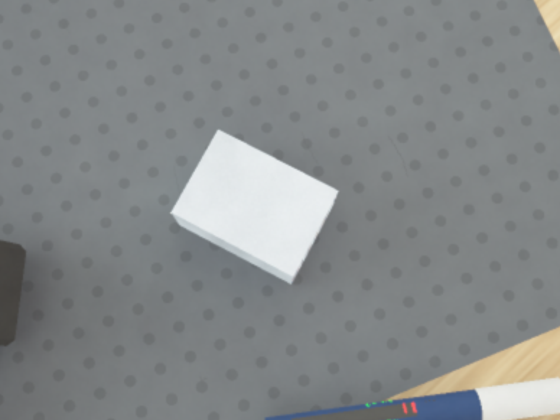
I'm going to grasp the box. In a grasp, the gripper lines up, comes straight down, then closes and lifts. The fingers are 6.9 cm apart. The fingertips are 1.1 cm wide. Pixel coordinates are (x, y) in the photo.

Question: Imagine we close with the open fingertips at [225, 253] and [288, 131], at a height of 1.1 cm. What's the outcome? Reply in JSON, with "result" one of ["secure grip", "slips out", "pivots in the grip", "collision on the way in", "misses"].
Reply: {"result": "secure grip"}
